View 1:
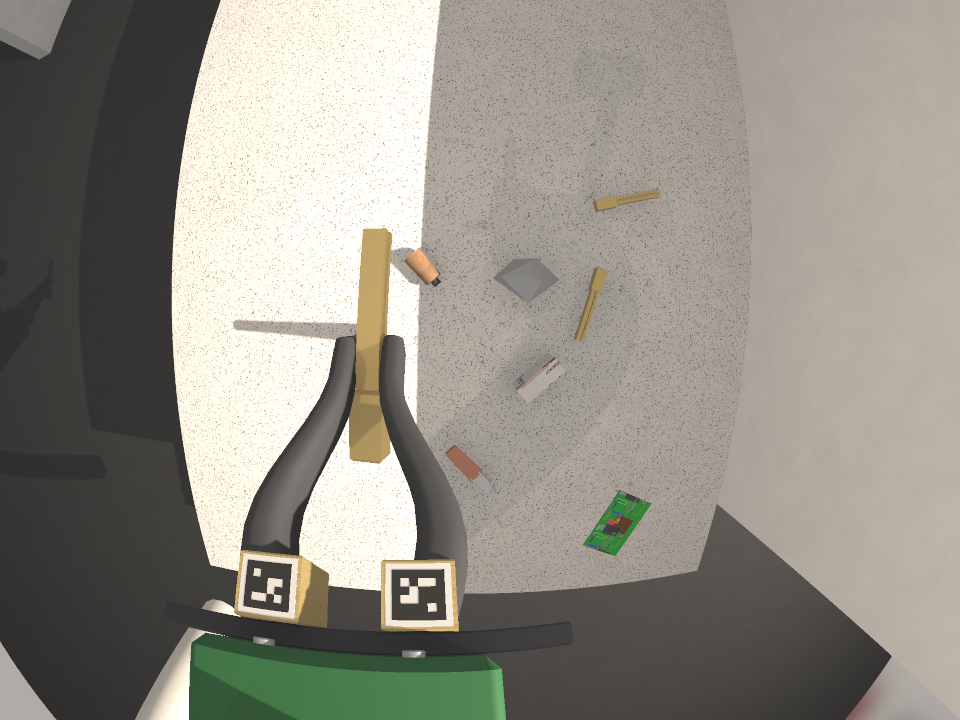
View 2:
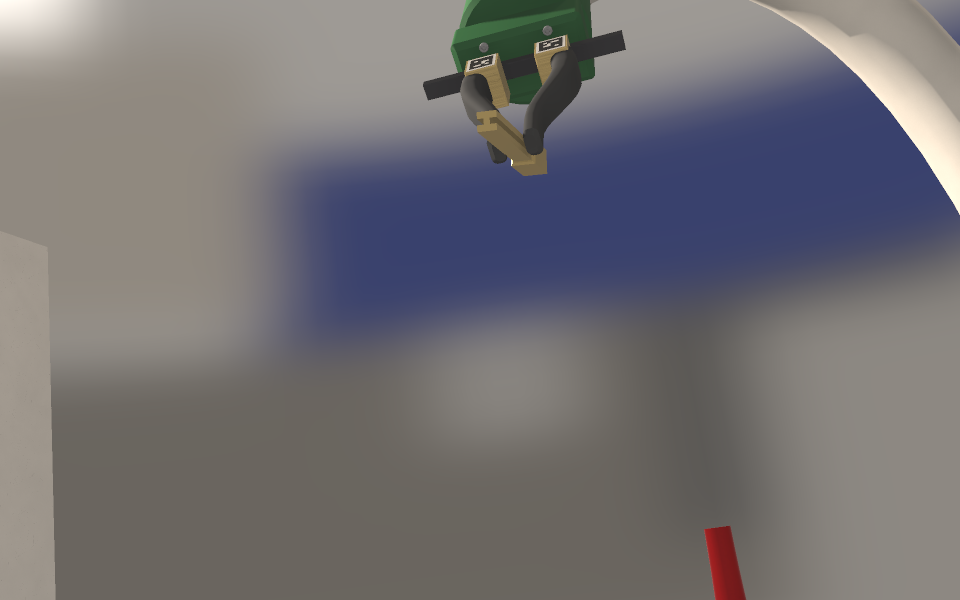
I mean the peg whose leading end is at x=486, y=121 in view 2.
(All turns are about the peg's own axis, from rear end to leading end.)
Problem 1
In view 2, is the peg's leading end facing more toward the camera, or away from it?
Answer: toward
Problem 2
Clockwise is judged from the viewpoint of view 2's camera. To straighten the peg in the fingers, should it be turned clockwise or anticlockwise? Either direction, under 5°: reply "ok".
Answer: anticlockwise
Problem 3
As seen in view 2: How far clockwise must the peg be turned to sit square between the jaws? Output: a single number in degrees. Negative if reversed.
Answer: -8
